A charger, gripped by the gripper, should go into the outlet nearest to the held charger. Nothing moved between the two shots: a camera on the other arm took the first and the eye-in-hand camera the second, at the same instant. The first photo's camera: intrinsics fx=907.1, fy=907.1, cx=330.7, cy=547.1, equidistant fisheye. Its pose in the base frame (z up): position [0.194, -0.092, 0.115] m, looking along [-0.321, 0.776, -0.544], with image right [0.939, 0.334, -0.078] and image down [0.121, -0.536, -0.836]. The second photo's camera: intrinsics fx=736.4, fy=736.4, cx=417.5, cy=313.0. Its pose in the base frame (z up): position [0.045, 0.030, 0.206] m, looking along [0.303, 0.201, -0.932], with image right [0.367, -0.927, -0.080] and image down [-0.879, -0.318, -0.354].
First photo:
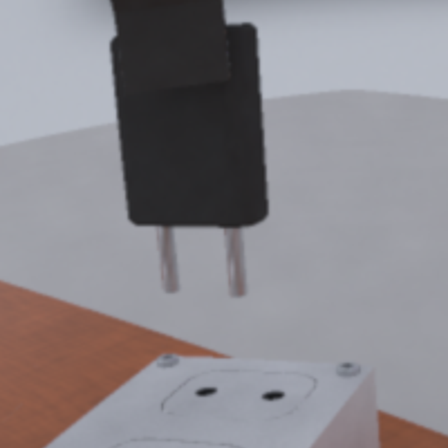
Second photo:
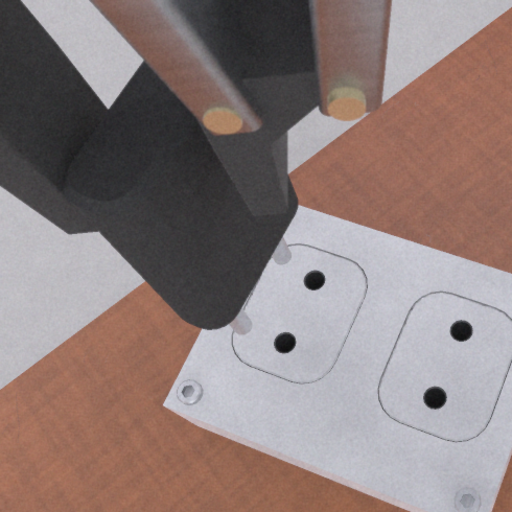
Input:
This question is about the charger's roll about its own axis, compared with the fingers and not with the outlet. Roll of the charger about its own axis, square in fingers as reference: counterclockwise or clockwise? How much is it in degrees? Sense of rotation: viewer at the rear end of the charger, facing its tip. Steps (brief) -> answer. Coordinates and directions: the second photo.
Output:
Across its tip, its midline runs from (239, 334) to (287, 250)
Square in the fingers, that would run from (262, 338) to (264, 247)
So it's rolled about 28° clockwise
So: Clockwise, 28°
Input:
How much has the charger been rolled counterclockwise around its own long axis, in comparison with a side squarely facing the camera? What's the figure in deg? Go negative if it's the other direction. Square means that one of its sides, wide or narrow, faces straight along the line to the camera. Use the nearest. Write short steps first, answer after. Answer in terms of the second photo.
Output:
Across its tip, its midline runs from (239, 334) to (287, 250)
Square to the camera, that would run from (219, 318) to (306, 265)
So it's rolled about 33° counterclockwise
So: 33
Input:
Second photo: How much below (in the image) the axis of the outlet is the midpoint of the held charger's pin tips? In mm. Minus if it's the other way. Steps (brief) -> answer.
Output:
Tip at (263, 291), outlet at (299, 311)
Gap along the axis ≈ 26.9 mm
Pushed straight in, it lands at (291, 330)
Its miss has a component of 19.2 px down in the image
Scale that way ≈ 3.54 px/mm
Offset = 19.2 / 3.54 = 5.4 mm
So: 5.4
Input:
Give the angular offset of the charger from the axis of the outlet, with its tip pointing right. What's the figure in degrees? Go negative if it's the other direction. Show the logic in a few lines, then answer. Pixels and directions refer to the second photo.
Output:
Tip at (263, 291)
50 mm back along its center line: (185, 167)
If it were straight, that would be at (181, 177)
The difference has a component of 3.1 px right
At about 5.81 px/mm, that's 3.1 / 5.81 = 0.5 mm
Its rear end leans asin(0.5 / 50) = 1° that way, so its tip points left
So: -1
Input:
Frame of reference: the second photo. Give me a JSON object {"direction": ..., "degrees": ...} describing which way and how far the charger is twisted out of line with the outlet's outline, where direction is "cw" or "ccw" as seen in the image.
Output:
{"direction": "cw", "degrees": 2}
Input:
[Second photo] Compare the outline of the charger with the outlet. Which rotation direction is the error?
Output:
Clockwise
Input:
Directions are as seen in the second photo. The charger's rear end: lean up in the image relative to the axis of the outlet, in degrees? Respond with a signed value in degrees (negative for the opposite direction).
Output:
2
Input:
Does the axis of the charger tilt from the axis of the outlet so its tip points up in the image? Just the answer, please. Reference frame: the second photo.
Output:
No
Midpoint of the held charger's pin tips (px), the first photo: (204, 293)
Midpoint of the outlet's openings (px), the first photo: (239, 393)
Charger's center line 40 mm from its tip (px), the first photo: (189, 134)
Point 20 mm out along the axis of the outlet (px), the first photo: (229, 319)
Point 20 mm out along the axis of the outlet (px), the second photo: (280, 281)
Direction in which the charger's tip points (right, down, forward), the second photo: [0.07, 0.39, 0.92]
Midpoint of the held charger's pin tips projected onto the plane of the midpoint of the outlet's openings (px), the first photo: (218, 392)
